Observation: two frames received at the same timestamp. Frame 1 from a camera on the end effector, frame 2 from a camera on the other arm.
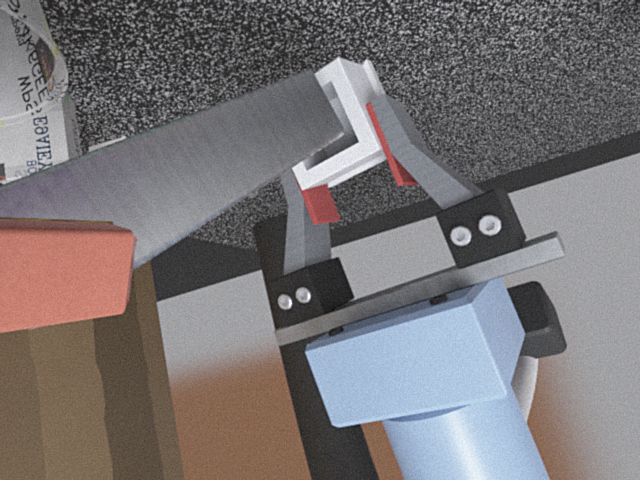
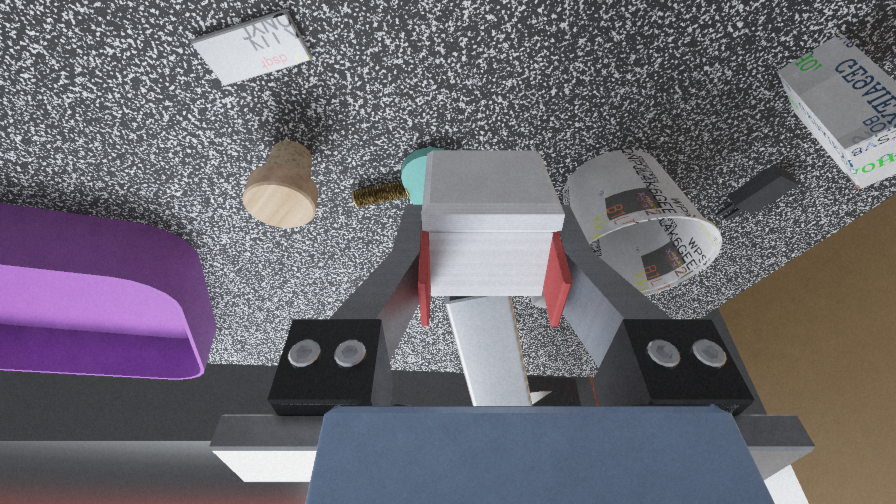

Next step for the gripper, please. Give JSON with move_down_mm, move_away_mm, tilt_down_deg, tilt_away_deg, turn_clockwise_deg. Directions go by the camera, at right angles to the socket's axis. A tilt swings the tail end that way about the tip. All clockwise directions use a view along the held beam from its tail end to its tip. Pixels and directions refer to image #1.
{"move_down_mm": 3.0, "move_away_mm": 0.2, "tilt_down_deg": -16, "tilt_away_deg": -6, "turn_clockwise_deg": -1}

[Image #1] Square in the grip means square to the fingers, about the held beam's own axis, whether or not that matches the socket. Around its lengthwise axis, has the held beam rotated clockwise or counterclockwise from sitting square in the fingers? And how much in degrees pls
counterclockwise, 28 degrees

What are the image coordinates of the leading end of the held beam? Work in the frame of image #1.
x=304, y=116

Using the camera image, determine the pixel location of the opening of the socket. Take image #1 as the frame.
x=318, y=127

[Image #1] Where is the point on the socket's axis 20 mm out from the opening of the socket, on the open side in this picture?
x=286, y=127

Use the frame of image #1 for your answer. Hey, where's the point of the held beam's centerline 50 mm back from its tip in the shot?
x=176, y=182

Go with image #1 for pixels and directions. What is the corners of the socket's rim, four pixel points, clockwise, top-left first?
x=280, y=113, x=331, y=80, x=359, y=142, x=306, y=171

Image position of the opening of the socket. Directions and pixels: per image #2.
x=482, y=262

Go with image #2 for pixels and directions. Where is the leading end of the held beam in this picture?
x=475, y=281

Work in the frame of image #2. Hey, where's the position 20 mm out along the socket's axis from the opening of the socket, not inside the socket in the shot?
x=479, y=310

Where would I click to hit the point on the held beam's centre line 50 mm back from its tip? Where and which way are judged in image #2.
x=502, y=397

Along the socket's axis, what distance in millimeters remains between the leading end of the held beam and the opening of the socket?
9.9 mm

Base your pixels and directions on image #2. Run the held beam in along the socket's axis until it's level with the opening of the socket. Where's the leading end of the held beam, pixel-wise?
x=476, y=257

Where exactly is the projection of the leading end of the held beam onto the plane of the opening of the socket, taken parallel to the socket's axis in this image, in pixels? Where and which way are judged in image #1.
x=319, y=117
